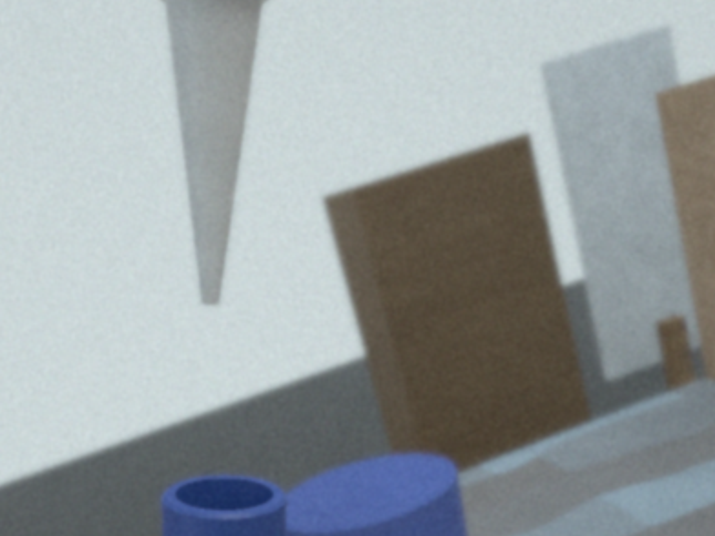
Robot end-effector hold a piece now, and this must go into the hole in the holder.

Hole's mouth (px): [224, 493]
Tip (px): [210, 304]
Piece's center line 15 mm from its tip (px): [211, 159]
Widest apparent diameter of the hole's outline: 98 px
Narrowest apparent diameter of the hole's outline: 32 px
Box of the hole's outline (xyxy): [175, 478, 273, 510]
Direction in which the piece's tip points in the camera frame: [-0.01, 0.97, 0.24]
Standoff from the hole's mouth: 21 mm
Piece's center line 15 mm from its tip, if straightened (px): [209, 159]
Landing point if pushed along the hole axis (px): [211, 489]
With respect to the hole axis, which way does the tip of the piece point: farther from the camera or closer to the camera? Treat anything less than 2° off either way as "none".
none
